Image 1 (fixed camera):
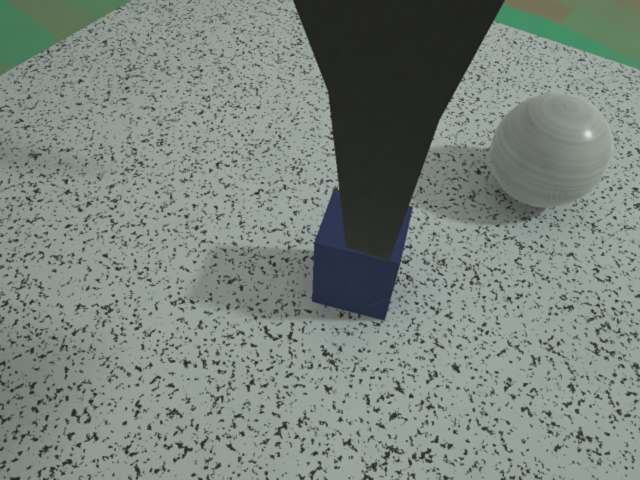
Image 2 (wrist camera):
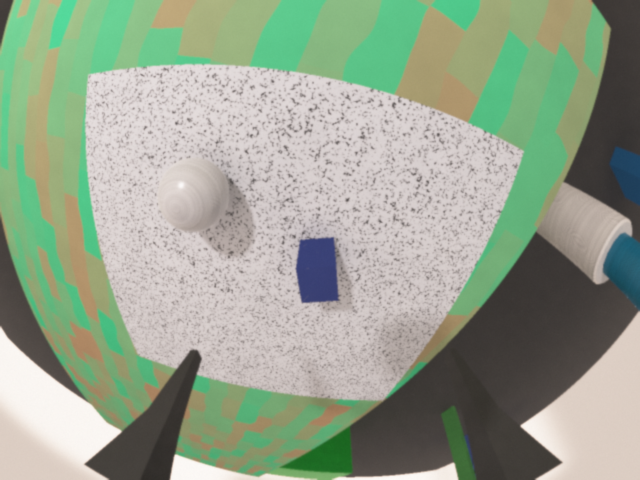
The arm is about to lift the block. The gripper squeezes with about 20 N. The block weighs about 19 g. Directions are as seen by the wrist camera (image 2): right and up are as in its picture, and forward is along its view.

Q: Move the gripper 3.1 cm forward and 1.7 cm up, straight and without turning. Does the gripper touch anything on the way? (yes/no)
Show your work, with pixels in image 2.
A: Path of the gripper's tip: (323, 362) to (322, 302)
Height above the table: 9.6 cm to 6.1 cm
Nothing is in the way.
Answer: no
